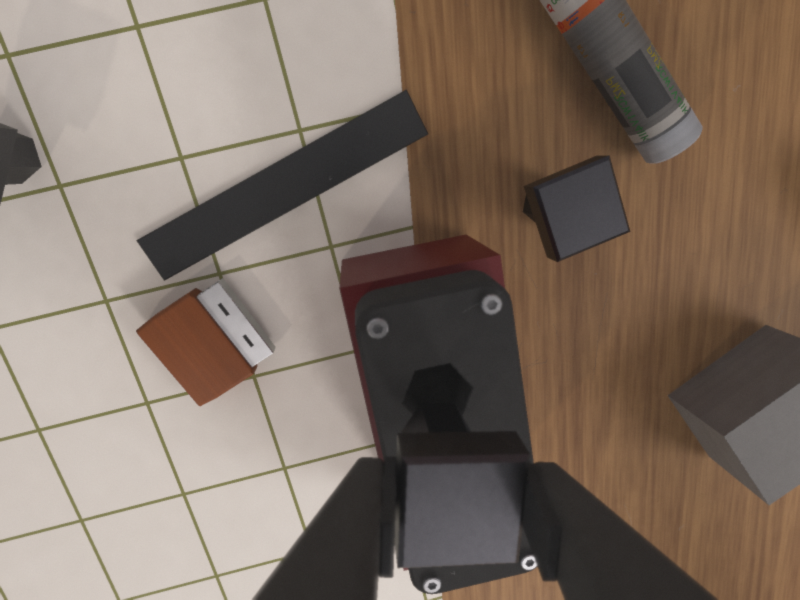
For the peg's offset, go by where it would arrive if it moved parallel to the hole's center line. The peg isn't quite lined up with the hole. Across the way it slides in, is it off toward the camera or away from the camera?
away
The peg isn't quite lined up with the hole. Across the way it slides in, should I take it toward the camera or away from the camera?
toward
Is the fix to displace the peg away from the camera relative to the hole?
No
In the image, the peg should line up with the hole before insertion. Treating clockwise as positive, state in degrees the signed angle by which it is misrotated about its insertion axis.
+13°
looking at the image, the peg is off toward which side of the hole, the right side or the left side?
the left side
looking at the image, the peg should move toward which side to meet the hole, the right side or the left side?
the right side
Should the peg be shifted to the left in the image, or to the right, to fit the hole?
It should be shifted to the right.
